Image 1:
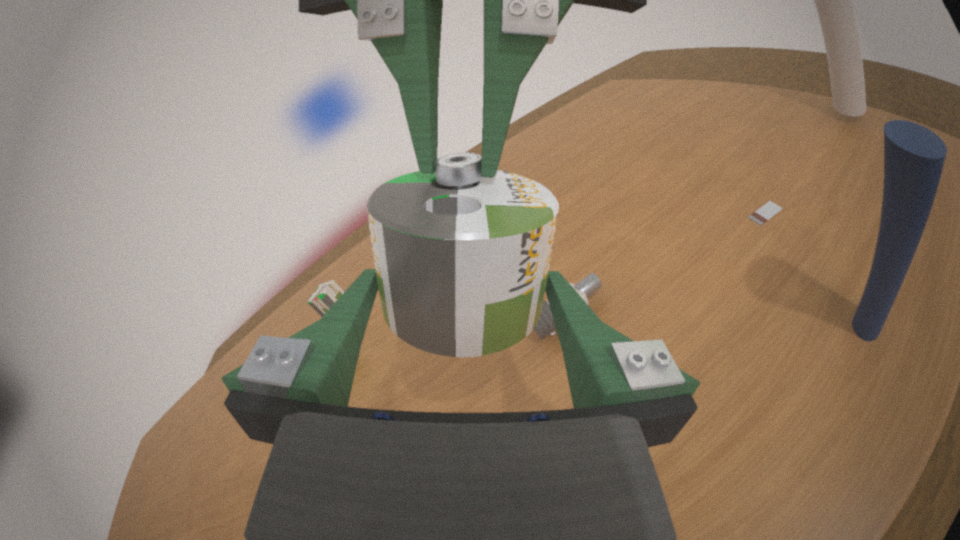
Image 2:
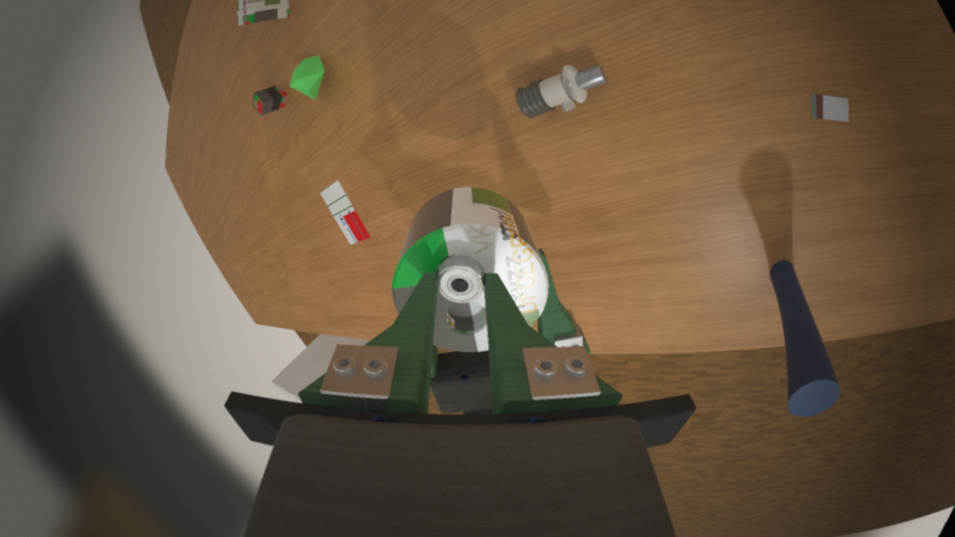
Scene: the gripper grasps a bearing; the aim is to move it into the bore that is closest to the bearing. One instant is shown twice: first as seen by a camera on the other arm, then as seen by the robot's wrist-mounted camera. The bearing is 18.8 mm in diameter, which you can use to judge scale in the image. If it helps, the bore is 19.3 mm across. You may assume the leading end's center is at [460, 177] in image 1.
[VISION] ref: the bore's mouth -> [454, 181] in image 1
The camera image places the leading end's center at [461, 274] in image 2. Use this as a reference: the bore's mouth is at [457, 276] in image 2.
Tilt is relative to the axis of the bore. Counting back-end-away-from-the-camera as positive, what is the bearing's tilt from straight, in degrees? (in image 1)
-3 degrees
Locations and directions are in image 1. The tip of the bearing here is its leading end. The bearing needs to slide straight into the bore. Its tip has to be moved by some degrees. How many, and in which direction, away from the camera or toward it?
3 degrees, toward the camera.
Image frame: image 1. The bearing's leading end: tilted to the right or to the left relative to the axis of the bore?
Right
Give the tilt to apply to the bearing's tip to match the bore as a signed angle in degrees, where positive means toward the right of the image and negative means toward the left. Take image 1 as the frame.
-7°
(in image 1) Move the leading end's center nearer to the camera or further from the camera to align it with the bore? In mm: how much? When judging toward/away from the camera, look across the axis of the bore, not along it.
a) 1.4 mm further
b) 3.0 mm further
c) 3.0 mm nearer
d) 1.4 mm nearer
d
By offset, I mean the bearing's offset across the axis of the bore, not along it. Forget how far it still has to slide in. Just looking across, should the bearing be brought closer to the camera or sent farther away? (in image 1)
closer
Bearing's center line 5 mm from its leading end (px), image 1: [458, 165]
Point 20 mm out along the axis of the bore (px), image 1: [454, 132]
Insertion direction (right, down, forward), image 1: [-0.02, 0.84, 0.55]
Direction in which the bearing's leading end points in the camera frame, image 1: [0.09, 0.81, 0.58]
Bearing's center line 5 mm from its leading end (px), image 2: [460, 281]
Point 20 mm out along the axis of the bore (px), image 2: [456, 305]
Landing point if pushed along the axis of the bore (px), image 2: [461, 272]
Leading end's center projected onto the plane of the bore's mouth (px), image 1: [459, 180]
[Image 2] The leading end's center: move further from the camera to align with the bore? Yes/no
Yes
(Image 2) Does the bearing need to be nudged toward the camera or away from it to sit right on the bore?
Away from it
